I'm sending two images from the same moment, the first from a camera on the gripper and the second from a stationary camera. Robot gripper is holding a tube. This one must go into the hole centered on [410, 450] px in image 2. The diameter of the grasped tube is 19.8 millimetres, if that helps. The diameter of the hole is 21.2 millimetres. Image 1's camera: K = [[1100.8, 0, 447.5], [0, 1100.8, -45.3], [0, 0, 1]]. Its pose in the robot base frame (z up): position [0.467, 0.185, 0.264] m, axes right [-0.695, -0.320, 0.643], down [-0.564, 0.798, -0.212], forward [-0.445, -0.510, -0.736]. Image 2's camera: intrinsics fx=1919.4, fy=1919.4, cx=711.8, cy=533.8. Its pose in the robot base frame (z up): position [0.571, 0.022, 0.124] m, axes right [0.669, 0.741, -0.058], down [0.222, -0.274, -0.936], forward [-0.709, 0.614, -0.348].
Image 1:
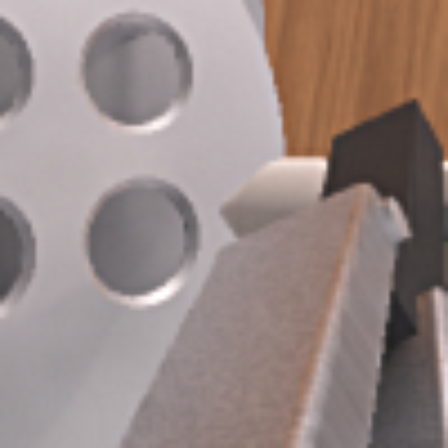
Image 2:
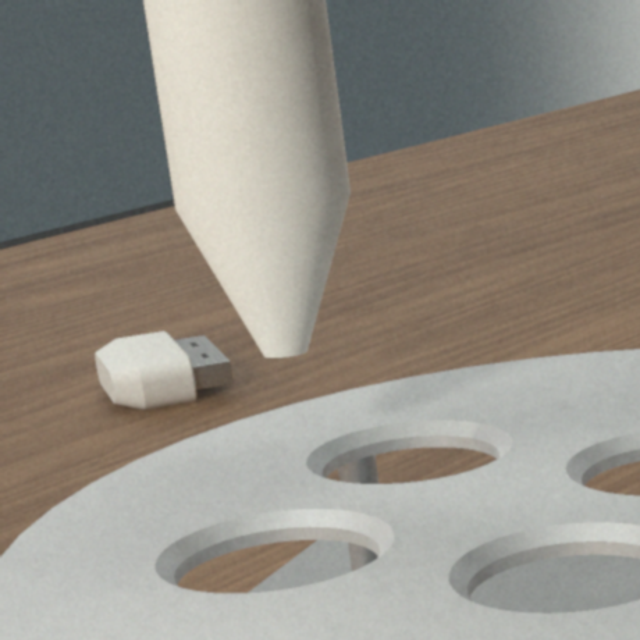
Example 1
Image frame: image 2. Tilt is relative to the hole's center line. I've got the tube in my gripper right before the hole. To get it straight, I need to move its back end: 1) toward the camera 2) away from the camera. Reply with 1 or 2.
1
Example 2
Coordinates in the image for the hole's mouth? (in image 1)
(142, 240)
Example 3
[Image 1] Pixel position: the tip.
(231, 210)
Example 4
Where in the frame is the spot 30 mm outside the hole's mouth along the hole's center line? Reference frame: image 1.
(218, 236)
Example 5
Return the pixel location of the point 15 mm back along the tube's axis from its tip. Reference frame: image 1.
(275, 213)
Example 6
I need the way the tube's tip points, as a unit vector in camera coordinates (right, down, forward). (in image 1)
[-0.69, 0.12, 0.72]
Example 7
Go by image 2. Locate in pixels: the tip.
(285, 353)
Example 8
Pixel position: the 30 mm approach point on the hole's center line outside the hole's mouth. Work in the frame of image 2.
(380, 200)
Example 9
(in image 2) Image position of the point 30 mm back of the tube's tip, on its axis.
(248, 92)
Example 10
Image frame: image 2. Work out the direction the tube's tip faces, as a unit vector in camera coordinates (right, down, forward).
[0.08, 0.96, 0.25]
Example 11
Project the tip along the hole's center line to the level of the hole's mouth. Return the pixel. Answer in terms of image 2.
(300, 458)
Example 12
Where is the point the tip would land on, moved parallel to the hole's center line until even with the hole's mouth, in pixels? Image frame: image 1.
(199, 212)
